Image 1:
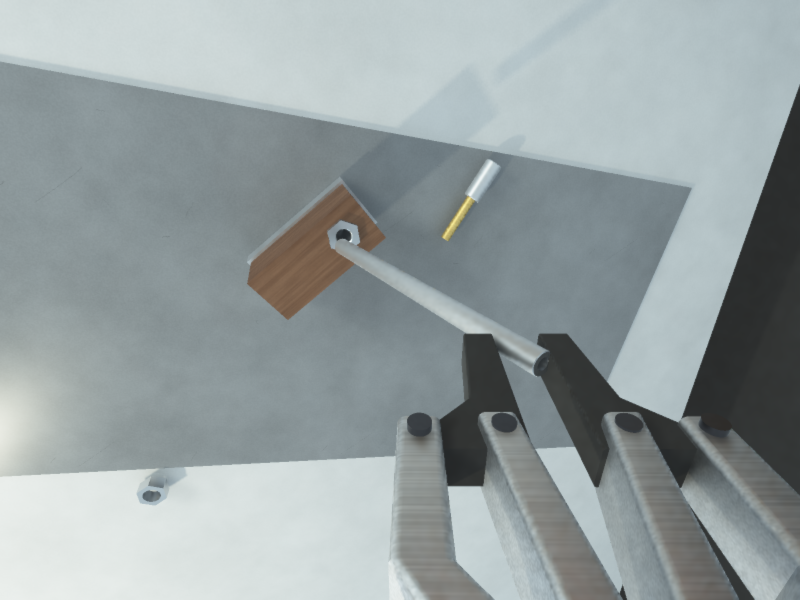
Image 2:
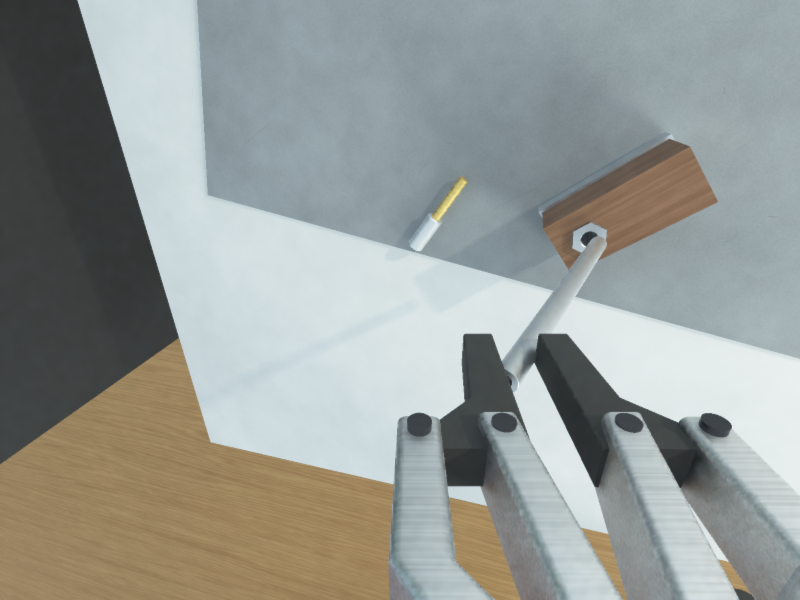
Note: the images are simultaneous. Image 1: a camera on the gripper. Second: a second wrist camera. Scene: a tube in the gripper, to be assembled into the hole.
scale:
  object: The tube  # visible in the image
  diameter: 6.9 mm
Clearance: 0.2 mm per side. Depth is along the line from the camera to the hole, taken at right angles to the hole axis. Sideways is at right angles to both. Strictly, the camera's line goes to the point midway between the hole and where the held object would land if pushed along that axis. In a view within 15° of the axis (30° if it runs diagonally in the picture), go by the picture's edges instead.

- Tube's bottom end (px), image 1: (341, 246)
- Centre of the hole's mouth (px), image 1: (344, 237)
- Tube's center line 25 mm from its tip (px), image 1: (368, 261)
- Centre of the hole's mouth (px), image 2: (589, 239)
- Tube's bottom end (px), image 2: (598, 244)
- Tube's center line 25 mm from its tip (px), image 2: (585, 262)
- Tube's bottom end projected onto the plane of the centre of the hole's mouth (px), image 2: (595, 237)
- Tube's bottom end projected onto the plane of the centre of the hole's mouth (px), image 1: (339, 240)
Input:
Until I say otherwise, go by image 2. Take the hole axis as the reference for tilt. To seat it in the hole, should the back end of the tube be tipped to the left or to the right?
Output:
right
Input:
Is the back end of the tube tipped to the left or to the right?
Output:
left
